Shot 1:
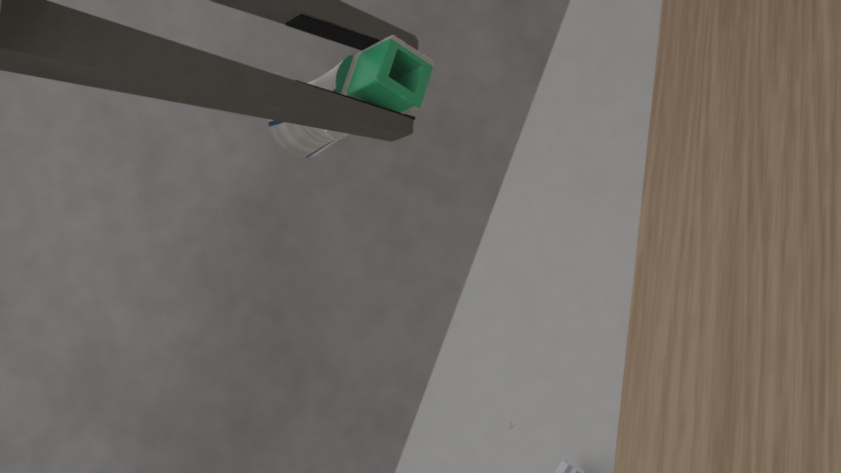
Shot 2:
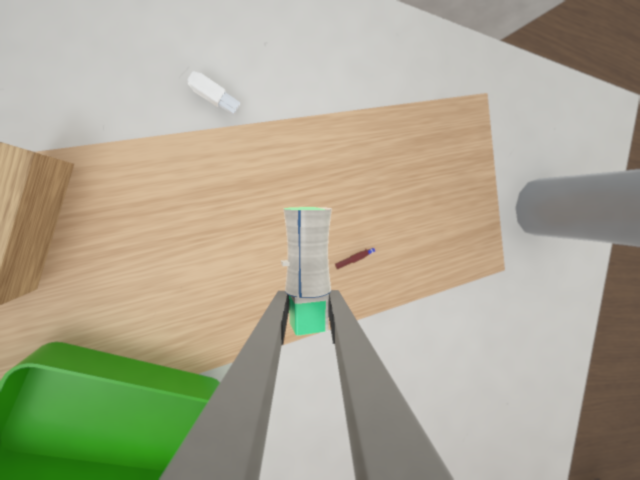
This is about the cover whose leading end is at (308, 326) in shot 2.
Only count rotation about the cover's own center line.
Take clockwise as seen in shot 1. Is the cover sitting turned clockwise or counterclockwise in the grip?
Clockwise
